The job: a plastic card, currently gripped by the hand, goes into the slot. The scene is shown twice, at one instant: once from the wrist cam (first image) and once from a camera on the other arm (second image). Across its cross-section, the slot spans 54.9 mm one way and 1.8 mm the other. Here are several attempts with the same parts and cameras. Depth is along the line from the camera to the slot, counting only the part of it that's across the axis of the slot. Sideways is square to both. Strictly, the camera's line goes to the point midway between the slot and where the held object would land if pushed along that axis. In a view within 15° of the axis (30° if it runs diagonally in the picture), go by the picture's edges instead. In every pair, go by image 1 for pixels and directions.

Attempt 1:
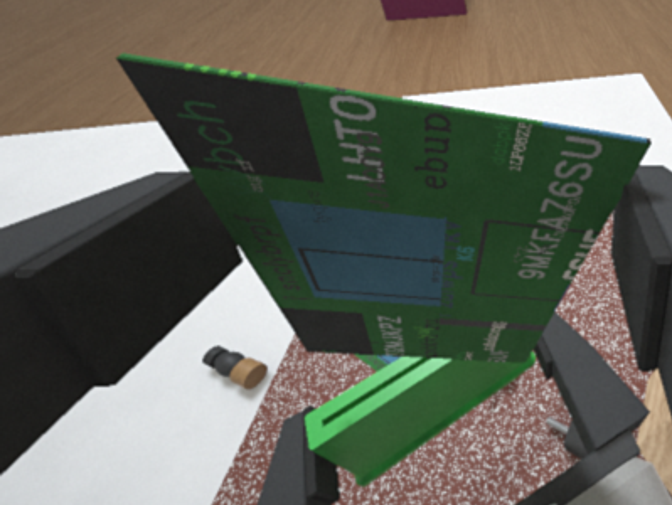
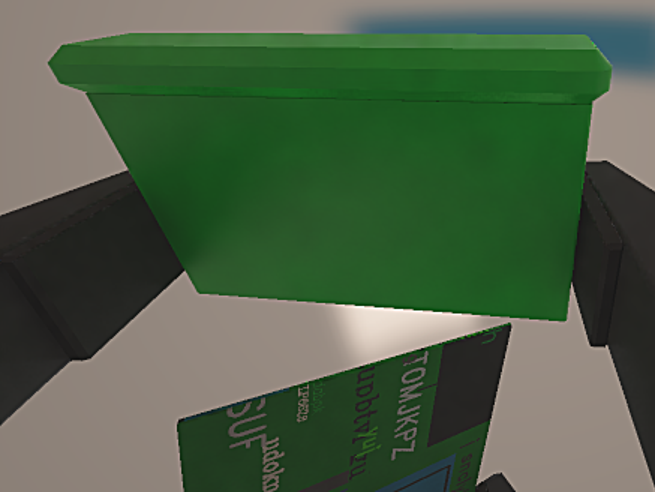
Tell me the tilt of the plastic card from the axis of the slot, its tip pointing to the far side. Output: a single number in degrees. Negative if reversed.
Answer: 12.6

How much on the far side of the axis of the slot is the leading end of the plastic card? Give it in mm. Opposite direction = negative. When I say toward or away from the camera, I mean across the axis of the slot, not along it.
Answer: -5

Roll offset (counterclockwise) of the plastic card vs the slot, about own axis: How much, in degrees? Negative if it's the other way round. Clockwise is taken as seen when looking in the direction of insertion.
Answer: -32.5

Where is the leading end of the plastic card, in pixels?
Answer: [421, 356]

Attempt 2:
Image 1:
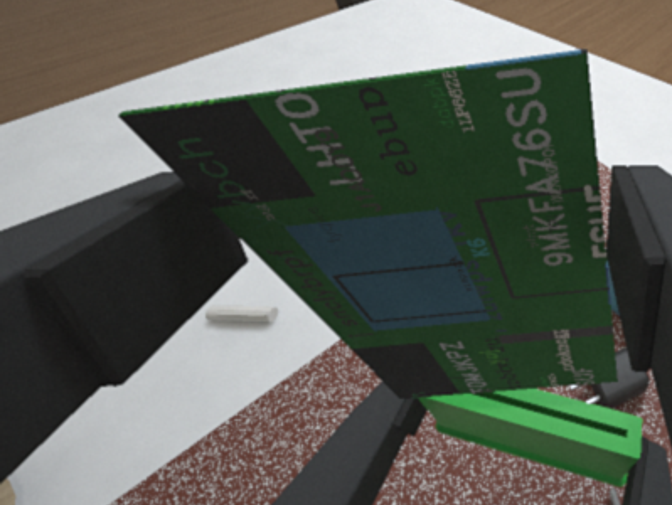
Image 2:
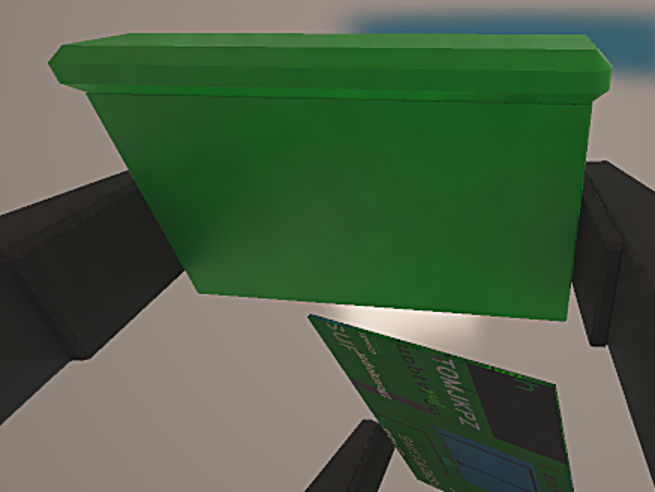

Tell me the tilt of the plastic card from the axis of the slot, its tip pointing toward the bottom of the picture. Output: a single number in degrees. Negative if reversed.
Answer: 4.7

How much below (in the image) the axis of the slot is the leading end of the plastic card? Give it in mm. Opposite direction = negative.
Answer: 0

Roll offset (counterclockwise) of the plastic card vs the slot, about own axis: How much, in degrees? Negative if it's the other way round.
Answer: 14.7

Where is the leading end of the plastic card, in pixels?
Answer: [507, 389]

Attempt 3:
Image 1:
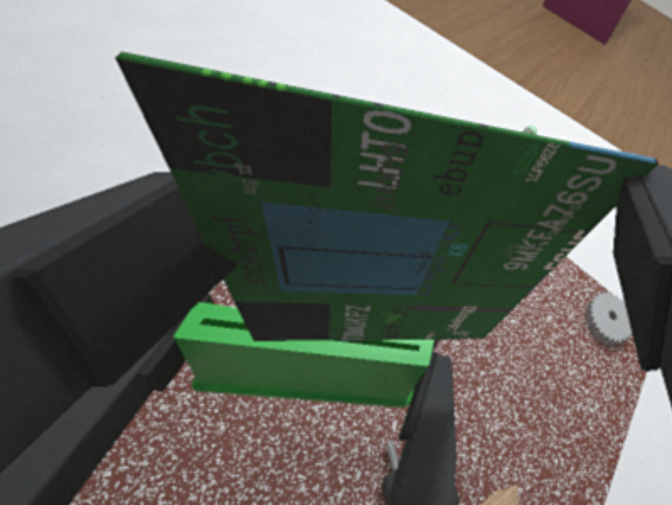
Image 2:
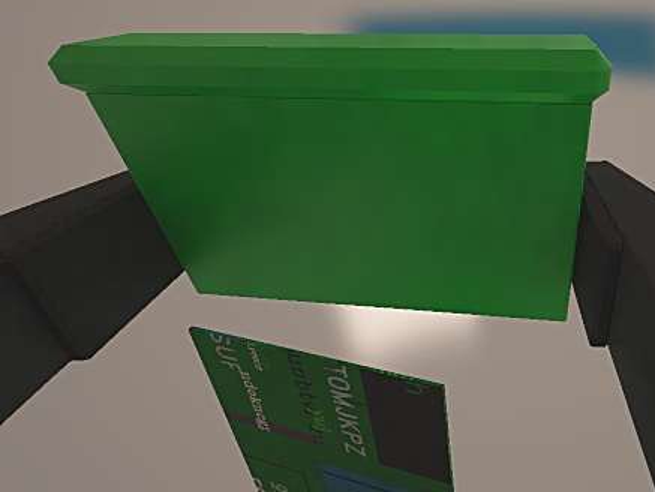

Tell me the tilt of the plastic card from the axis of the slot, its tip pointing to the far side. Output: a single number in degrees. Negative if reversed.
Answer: 5.6

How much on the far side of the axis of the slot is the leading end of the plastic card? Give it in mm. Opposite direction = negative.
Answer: -6

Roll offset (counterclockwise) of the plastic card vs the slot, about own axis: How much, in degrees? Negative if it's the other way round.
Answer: 7.4

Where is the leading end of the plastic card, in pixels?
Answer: [380, 338]

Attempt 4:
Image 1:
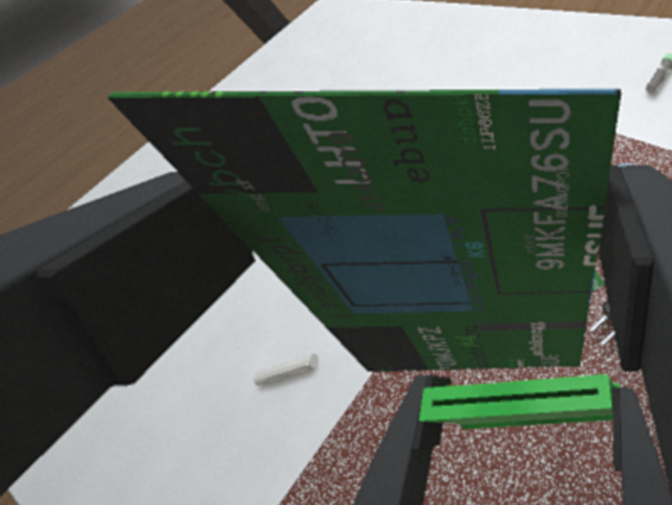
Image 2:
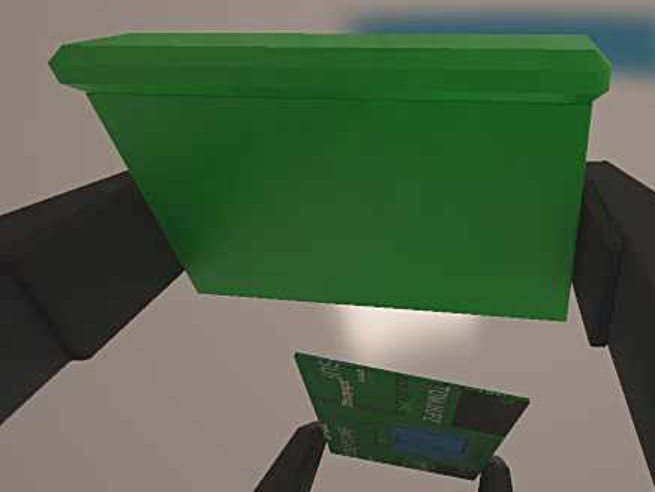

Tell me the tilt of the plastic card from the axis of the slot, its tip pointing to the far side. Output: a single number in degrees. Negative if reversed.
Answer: 8.4

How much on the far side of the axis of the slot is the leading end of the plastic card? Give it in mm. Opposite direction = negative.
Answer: 1

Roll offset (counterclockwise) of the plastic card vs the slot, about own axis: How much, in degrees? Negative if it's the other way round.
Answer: 0.0

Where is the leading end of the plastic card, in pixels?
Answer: [475, 367]

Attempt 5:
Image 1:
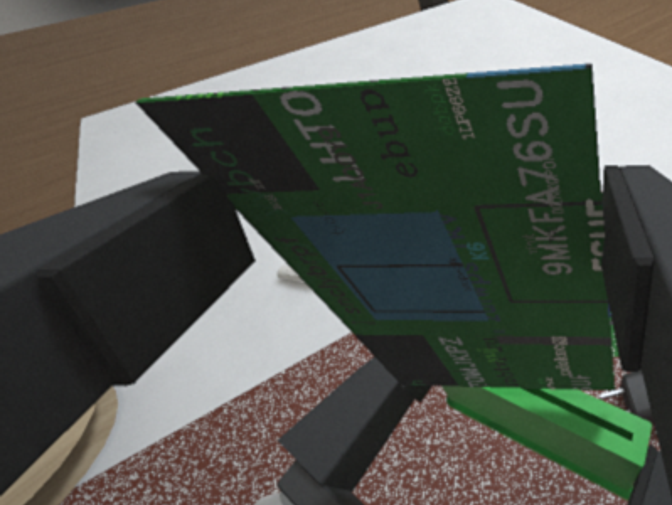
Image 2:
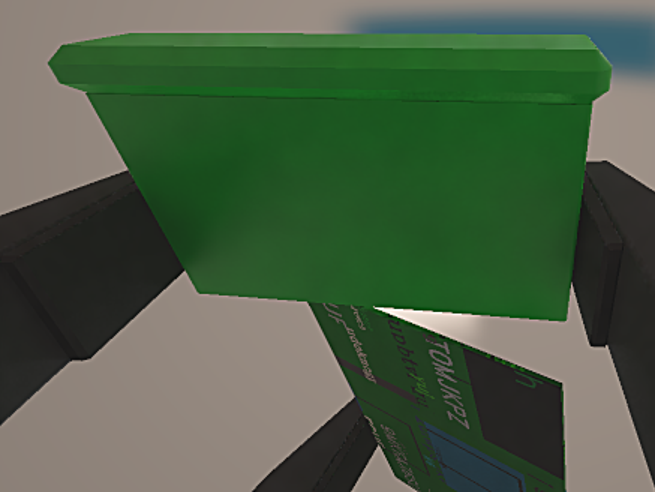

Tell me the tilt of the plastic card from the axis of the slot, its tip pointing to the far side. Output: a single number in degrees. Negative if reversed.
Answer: -4.1

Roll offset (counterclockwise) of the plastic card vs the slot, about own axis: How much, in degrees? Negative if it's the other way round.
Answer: 19.2

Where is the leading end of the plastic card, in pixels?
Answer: [504, 386]

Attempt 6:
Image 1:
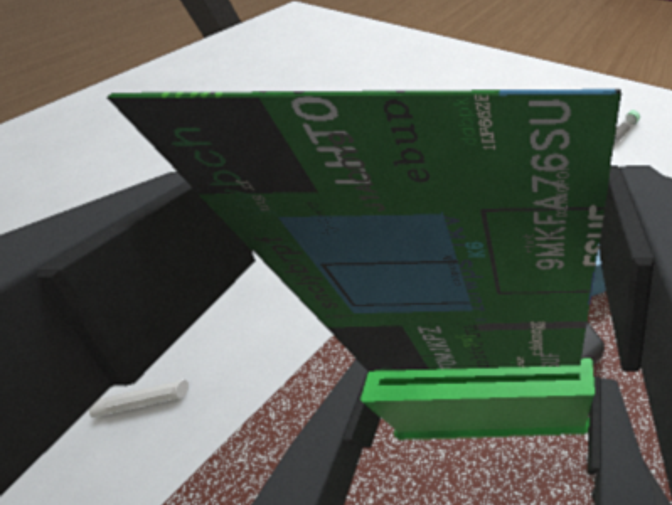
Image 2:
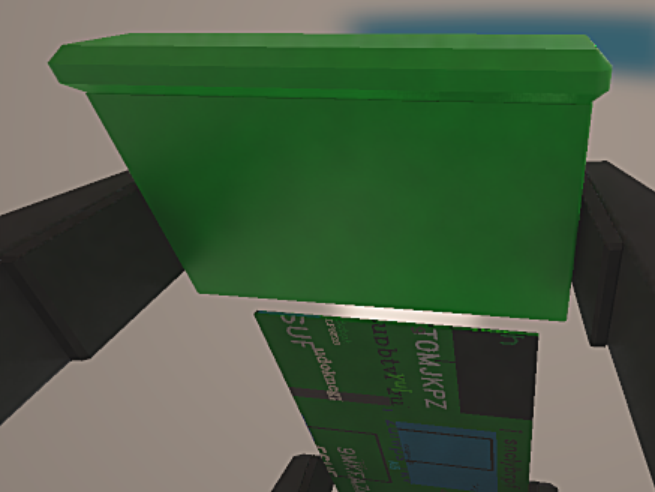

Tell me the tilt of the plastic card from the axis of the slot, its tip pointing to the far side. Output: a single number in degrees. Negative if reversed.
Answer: 0.1

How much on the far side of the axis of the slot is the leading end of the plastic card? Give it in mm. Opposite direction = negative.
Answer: 0

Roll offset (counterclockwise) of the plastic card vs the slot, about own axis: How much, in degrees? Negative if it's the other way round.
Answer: 0.0

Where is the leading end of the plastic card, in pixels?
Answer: [475, 367]
